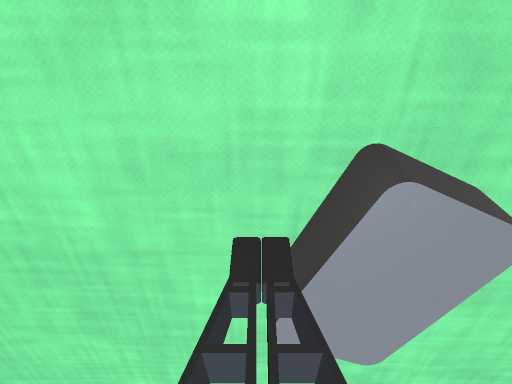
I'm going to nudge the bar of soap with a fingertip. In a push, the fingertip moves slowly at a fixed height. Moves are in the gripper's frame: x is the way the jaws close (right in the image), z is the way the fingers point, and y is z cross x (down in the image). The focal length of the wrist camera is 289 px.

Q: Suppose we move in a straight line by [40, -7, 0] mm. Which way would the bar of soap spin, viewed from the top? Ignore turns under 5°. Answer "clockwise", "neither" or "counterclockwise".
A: clockwise

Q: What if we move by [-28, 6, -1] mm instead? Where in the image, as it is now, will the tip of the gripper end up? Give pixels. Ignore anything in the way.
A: [188, 260]

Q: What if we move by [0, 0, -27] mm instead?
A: [261, 314]

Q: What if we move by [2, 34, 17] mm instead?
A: [264, 268]
